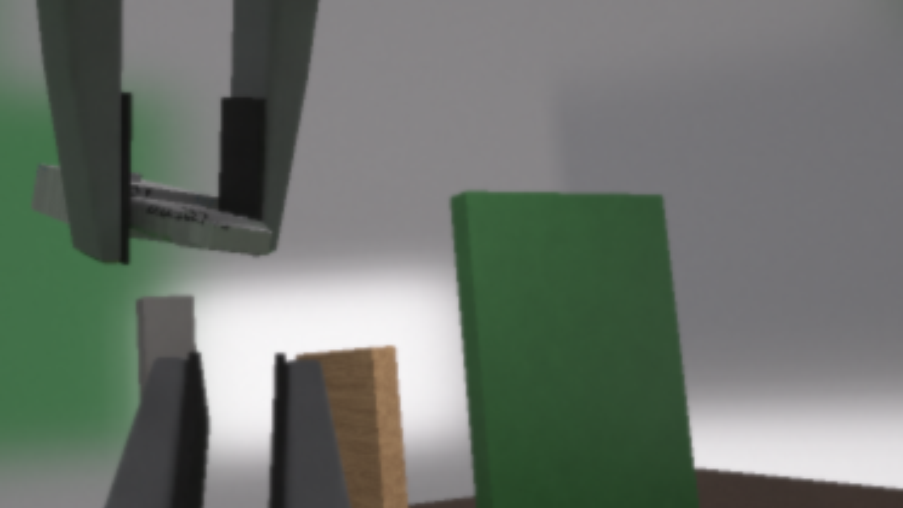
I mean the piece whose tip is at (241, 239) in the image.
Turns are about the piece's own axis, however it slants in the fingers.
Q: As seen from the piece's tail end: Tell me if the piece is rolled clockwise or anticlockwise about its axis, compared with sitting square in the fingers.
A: anticlockwise
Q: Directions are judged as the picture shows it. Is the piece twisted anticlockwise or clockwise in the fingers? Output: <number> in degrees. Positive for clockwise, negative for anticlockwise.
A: +9
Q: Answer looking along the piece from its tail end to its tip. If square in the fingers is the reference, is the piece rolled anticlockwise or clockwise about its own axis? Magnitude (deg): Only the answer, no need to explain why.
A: 9° anticlockwise
